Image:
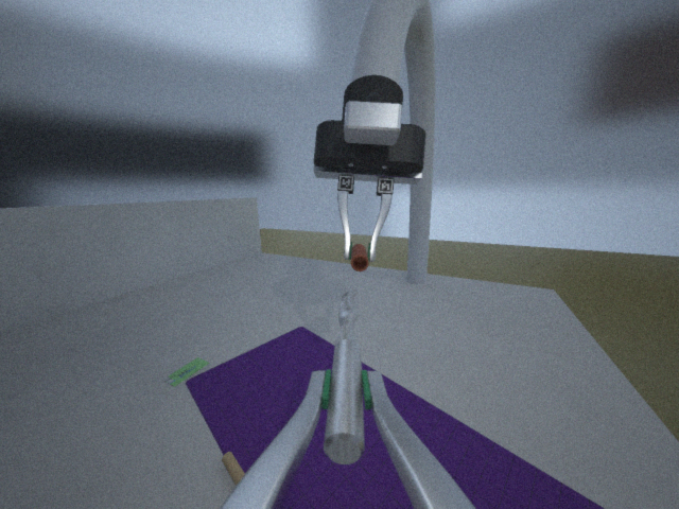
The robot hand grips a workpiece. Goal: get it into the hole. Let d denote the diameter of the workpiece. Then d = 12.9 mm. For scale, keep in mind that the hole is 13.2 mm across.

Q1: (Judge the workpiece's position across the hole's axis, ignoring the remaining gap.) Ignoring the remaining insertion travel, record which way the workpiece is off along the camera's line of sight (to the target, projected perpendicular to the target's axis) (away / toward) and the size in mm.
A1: Away, 5.4 mm
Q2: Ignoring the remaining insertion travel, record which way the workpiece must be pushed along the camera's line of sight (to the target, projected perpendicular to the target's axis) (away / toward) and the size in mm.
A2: Toward, 5.4 mm
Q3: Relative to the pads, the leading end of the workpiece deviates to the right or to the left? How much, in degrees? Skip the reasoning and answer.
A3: 2 deg right
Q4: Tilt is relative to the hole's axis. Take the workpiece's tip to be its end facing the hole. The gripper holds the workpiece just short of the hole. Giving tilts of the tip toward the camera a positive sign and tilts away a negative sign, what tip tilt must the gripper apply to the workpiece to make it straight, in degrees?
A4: -4°
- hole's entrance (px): (359, 263)
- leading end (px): (349, 294)
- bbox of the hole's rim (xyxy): [353, 256, 366, 269]
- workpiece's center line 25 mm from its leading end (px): (349, 312)
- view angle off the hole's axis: 15 deg
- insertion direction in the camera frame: [0.06, -0.22, 0.97]
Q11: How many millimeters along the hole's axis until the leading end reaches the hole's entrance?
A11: Unclear from nearly end-on: about 62 to 87 mm. A look from the side would settle it.
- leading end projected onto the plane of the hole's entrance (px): (350, 268)
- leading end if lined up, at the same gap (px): (361, 287)
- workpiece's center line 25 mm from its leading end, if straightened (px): (349, 310)
